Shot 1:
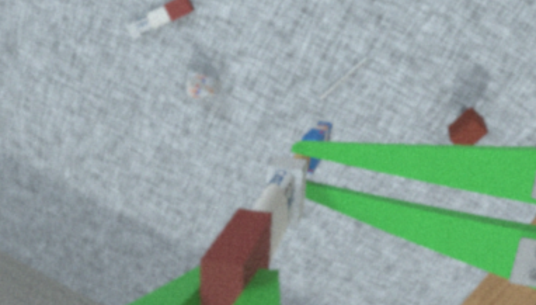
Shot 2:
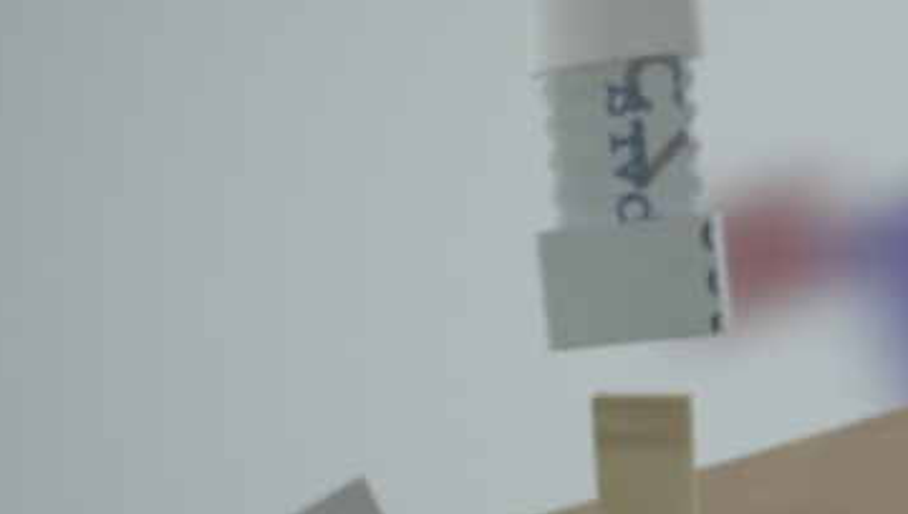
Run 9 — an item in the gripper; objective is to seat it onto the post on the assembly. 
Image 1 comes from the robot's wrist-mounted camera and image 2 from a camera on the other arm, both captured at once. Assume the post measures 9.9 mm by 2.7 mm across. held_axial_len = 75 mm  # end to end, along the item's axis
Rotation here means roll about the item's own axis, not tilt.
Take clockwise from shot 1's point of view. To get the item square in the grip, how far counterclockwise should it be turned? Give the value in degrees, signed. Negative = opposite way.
6
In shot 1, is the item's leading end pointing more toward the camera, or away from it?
away
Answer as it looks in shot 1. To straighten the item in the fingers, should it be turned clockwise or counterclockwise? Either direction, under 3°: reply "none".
counterclockwise
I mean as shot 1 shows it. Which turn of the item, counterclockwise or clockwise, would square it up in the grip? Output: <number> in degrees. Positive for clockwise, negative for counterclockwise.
-6
